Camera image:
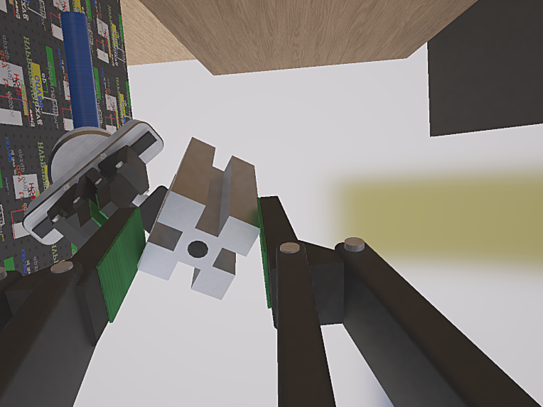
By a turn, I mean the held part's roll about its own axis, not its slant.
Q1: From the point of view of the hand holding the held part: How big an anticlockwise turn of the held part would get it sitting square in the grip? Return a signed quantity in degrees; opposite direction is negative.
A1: 30
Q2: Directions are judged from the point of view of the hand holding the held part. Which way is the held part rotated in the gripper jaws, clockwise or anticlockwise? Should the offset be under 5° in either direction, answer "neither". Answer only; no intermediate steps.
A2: clockwise
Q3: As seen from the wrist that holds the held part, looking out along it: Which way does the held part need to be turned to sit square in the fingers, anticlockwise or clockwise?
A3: anticlockwise
